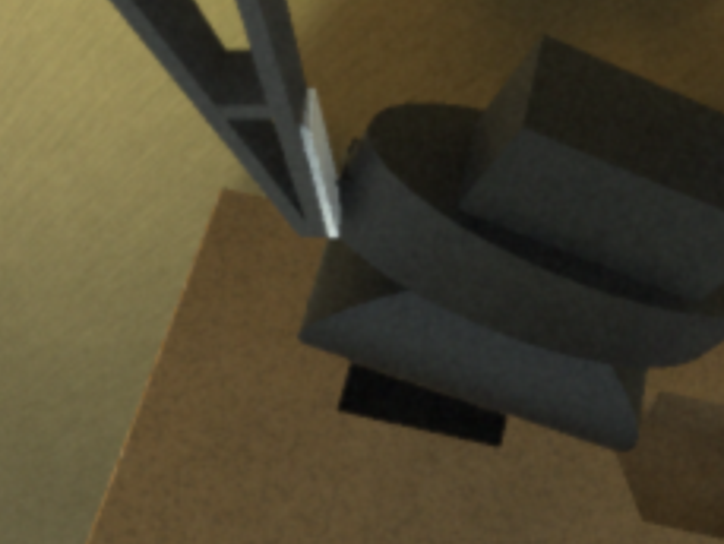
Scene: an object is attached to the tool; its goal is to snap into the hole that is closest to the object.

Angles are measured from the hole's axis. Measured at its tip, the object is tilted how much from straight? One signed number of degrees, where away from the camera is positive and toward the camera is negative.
+1.6°
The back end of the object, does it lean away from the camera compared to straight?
No
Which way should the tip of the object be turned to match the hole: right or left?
Right
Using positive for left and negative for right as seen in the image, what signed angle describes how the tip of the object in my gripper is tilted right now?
16.7°
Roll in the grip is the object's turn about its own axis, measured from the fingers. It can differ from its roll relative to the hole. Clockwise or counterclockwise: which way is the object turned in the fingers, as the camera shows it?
clockwise
